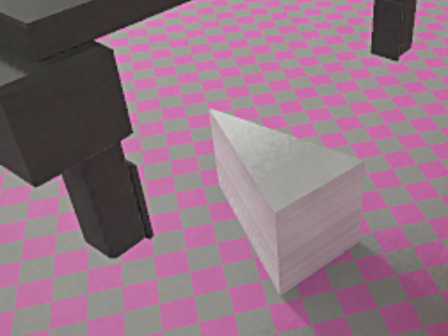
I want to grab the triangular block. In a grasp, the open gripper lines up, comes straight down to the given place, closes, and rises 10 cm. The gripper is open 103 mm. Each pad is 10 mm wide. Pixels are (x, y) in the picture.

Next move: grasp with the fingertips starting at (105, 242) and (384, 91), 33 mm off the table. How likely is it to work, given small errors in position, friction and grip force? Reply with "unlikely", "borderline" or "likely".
borderline
